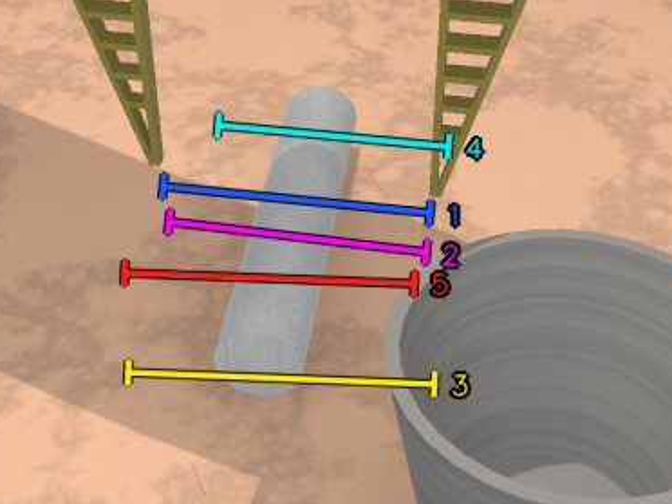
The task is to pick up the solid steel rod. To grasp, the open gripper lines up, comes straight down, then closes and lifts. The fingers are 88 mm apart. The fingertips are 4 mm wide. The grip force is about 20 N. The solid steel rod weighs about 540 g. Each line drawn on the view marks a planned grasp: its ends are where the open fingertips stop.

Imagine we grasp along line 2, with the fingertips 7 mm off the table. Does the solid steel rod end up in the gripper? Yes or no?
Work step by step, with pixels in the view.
Open fingertips: [169, 221] and [426, 252]
Way in: clear.
The fingers overlap it by 19 mm from their tips.
Width at the pads: 25 mm
Once gripped, the pads press on it head-on.
Weight: about 540 g
Center of mass: [293, 224], 1 mm horizontally from the middle of where it's gripped
The pads can hold that.
Answer: Yes
